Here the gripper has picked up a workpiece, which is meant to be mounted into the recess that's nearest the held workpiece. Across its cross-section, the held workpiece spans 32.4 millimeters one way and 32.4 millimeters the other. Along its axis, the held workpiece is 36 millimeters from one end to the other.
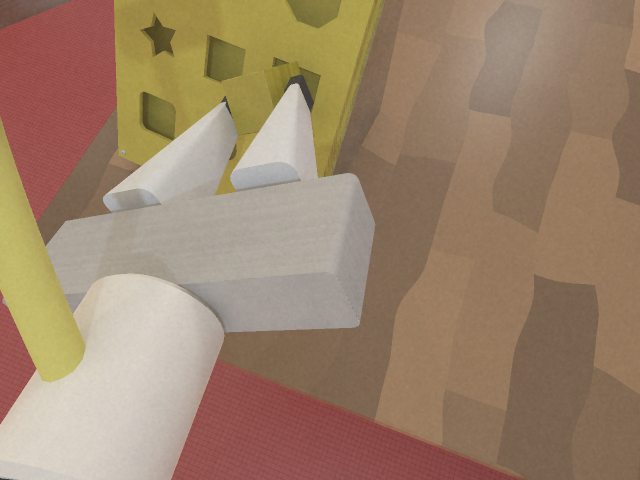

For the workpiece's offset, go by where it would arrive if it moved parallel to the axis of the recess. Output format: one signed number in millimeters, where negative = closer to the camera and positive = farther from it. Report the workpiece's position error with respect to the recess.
2

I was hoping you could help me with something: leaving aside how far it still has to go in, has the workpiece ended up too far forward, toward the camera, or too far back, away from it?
back

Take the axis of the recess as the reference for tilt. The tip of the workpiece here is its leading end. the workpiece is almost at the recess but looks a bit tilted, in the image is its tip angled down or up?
its tip is angled down.

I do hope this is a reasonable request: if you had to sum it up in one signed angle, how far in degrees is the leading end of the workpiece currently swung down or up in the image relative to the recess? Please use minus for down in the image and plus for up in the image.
-7°

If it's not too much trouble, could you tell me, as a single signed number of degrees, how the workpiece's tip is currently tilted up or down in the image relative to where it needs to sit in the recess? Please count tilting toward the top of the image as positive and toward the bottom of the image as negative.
-7°

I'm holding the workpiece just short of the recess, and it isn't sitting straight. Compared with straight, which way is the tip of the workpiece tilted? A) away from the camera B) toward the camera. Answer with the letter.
B

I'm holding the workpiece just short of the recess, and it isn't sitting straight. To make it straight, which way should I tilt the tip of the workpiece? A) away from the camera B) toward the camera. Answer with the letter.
A

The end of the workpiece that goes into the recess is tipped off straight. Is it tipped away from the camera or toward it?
toward

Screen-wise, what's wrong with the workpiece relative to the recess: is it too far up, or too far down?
It's too far up on the screen.

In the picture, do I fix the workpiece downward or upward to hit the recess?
Fix it downward in the picture.

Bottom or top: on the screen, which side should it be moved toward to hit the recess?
bottom

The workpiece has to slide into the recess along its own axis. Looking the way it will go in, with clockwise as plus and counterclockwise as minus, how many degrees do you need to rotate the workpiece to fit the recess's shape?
+32°

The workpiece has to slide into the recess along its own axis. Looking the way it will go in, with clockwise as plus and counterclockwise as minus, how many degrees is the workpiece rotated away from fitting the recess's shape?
-32°

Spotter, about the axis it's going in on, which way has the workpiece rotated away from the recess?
Counterclockwise
